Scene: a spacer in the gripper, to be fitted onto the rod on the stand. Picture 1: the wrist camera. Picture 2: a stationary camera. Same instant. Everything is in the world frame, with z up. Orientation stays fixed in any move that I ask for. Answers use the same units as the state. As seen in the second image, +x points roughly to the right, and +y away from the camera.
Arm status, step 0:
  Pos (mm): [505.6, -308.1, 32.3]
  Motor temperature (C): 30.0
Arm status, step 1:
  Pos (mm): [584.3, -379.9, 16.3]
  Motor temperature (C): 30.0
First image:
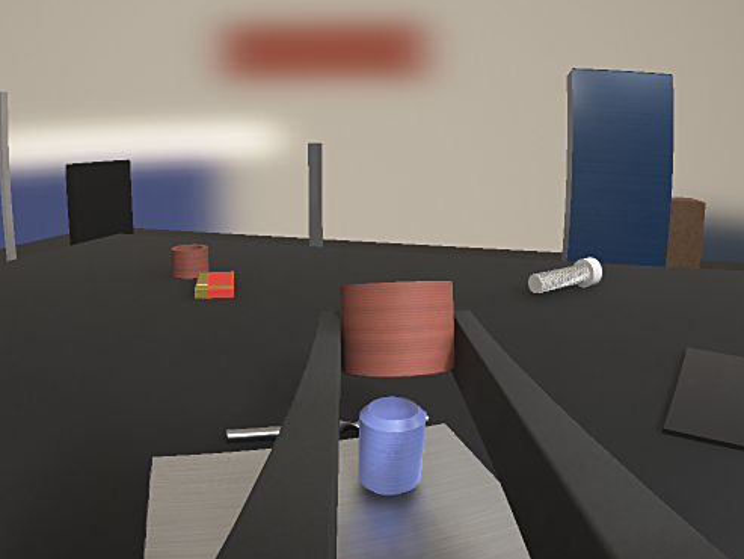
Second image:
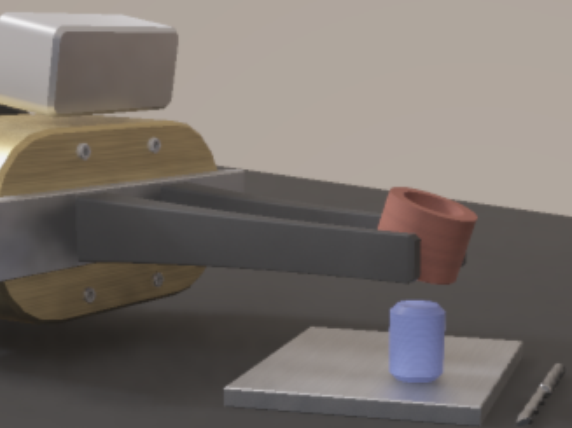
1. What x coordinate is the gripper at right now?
584.3
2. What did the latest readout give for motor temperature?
30.0 C
